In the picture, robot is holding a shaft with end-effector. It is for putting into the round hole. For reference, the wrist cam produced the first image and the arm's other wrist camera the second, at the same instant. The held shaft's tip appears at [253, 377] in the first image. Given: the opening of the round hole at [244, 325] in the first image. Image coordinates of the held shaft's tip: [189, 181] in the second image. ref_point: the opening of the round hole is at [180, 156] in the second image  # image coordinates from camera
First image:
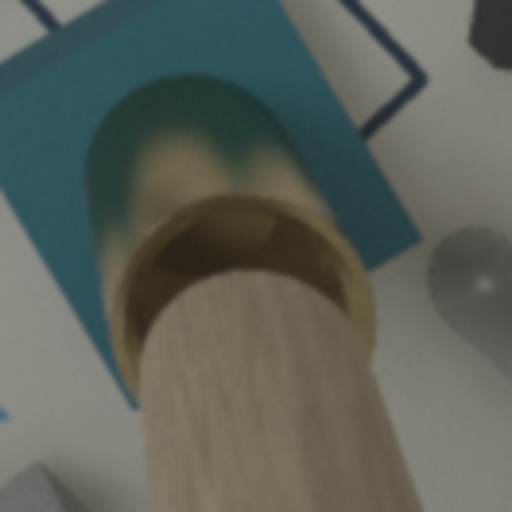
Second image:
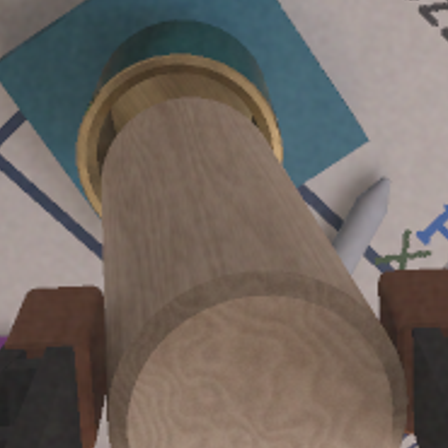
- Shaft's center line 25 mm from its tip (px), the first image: [278, 494]
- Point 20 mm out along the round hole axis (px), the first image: [272, 403]
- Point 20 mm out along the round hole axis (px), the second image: [178, 182]
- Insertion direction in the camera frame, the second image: [-0.06, -0.23, 0.97]
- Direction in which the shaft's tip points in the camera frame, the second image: [-0.13, -0.22, 0.97]
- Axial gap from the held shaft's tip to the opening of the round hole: 16 mm
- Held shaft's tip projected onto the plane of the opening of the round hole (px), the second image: [189, 161]
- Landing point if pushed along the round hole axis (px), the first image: [232, 319]
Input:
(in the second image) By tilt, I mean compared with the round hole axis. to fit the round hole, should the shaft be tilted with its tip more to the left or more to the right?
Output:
right
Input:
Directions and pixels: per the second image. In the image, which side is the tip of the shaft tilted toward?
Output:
Left
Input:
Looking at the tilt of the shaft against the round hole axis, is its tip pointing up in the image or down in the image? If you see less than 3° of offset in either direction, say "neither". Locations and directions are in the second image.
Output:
neither
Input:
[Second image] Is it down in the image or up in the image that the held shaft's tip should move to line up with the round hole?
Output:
Up
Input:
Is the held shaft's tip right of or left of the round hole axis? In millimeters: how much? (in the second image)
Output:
Right, 2 mm
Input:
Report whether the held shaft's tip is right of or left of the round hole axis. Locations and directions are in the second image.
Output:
Right
